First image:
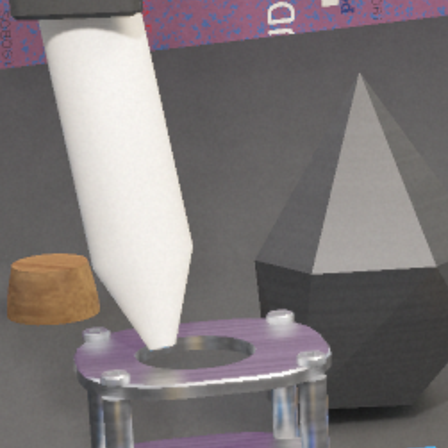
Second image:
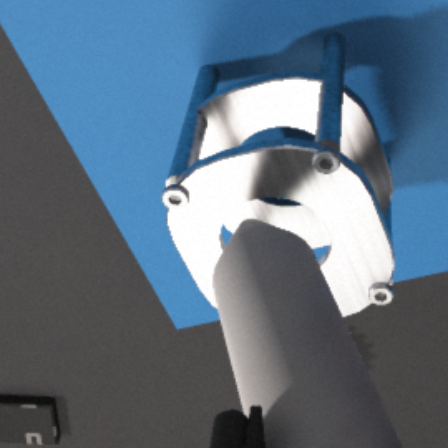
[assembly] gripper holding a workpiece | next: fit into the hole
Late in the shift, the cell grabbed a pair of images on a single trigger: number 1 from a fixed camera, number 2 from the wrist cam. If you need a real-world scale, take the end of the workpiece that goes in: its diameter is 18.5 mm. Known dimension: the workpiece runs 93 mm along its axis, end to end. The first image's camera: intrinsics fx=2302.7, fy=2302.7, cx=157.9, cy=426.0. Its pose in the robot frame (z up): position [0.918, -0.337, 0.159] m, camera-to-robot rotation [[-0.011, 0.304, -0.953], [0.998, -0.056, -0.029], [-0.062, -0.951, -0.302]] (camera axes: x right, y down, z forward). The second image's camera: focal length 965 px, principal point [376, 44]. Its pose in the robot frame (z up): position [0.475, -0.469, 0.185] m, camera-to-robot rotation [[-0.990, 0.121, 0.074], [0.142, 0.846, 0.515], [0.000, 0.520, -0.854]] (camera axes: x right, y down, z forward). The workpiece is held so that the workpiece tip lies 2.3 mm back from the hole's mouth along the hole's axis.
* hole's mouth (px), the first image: [195, 352]
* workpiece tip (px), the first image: [162, 347]
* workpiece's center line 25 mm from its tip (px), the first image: [132, 212]
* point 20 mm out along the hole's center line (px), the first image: [188, 245]
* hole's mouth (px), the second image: [275, 241]
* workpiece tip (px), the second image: [249, 229]
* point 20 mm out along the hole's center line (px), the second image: [265, 319]
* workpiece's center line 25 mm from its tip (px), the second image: [274, 301]
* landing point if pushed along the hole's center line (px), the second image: [250, 220]
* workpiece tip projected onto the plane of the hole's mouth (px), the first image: [163, 359]

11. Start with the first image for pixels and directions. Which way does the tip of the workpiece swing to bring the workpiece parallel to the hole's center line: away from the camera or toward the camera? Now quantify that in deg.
19° away

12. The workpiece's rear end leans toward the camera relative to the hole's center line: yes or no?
no

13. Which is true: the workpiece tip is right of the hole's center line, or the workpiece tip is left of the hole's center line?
left

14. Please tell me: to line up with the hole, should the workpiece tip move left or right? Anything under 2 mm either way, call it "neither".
right

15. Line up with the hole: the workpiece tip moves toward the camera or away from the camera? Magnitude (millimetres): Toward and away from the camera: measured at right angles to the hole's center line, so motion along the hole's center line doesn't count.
3.7 mm away

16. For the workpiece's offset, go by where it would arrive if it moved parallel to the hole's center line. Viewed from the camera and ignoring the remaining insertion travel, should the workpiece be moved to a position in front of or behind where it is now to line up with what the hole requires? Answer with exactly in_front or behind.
behind

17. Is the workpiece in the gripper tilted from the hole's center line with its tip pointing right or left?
right

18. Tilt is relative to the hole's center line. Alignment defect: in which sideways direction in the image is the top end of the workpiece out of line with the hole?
Left

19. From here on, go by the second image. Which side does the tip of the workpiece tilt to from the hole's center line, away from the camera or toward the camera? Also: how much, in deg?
15° away

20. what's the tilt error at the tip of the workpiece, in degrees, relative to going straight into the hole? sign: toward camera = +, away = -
-15°

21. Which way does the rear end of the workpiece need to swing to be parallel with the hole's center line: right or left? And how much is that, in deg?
15° left

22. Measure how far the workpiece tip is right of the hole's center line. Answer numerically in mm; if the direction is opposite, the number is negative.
-5.4

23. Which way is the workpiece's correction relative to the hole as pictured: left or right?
Right
